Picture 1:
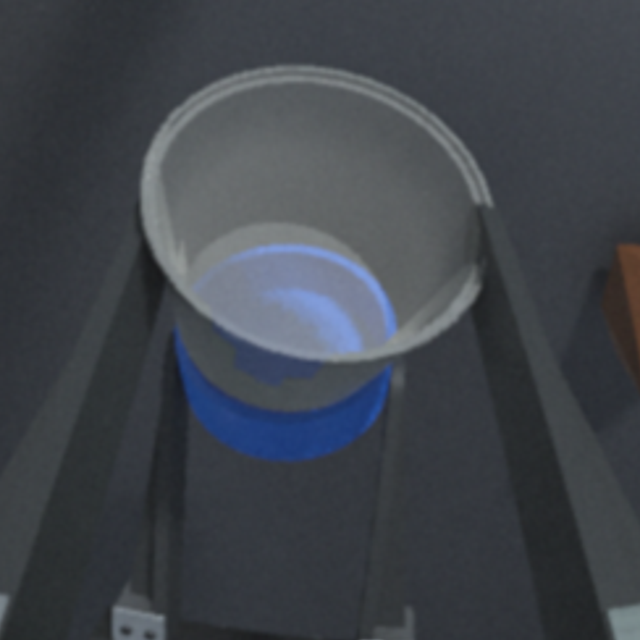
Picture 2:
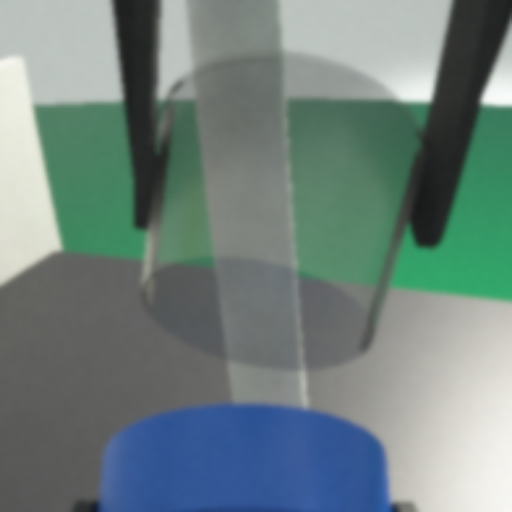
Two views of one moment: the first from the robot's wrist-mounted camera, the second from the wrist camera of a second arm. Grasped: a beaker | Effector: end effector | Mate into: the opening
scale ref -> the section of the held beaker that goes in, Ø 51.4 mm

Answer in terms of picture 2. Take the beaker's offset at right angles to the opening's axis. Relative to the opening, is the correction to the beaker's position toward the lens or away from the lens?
Away from the lens
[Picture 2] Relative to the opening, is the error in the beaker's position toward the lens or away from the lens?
Toward the lens
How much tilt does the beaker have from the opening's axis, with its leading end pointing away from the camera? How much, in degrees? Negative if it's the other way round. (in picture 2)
7
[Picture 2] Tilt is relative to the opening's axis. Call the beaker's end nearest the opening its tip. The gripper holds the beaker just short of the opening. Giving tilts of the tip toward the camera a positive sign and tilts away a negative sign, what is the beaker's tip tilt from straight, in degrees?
-7°
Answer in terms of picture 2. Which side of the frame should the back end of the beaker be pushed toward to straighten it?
Left
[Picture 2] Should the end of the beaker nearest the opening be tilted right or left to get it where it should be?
right
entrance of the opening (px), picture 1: [285, 327]
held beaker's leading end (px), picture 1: [284, 310]
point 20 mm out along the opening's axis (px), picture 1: [284, 283]
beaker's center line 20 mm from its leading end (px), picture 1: [299, 269]
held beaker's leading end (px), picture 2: [256, 320]
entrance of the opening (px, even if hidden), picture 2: [245, 467]
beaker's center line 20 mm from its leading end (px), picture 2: [272, 243]
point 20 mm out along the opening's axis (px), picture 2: [245, 385]
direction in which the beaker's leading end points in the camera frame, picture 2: [-0.20, 0.88, -0.44]
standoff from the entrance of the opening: 28.2 mm
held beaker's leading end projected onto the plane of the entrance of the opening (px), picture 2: [256, 439]
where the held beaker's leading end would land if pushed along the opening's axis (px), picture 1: [286, 371]
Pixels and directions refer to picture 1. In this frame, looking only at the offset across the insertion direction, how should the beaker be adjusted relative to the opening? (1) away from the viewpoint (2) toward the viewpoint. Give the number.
1
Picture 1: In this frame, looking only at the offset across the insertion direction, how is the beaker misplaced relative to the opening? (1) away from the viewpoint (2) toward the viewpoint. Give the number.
2
